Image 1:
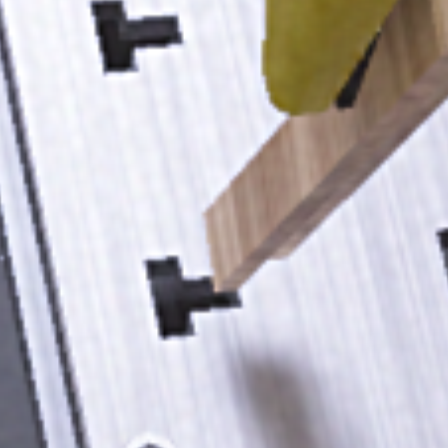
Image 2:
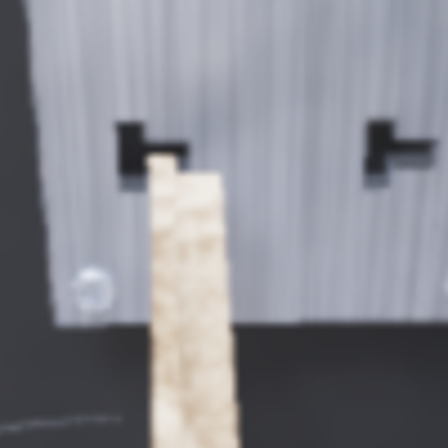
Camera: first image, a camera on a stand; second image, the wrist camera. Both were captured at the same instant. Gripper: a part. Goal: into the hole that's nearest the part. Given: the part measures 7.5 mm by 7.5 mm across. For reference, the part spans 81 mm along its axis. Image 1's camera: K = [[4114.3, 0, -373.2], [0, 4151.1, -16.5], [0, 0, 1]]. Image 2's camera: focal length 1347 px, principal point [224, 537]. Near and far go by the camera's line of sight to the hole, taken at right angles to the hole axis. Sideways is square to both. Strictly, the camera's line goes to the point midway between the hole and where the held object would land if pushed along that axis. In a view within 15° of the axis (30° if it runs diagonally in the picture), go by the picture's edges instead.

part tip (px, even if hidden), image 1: [246, 249]
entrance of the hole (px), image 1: [195, 294]
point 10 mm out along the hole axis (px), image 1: [211, 246]
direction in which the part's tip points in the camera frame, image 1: [-0.08, 0.29, 0.95]
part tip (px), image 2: [185, 181]
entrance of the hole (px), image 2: [153, 156]
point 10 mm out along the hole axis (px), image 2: [151, 192]
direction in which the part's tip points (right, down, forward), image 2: [-0.04, -0.79, 0.61]
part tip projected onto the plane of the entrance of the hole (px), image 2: [185, 153]
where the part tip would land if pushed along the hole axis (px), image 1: [233, 287]
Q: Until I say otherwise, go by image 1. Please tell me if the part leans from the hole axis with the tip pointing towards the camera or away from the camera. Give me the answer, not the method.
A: away
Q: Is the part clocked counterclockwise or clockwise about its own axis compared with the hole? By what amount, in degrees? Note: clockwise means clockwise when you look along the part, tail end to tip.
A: 0 deg
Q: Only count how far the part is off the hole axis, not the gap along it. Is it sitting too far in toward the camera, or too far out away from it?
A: Too far out away from it
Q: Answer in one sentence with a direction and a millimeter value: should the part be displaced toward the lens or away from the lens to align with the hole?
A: It should be displaced 2.1 mm toward the lens.
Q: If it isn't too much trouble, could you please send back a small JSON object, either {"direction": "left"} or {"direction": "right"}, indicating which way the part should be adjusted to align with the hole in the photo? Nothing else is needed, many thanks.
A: {"direction": "left"}
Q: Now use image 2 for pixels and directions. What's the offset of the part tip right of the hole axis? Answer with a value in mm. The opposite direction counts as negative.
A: 3.8
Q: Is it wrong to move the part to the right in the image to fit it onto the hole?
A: Yes
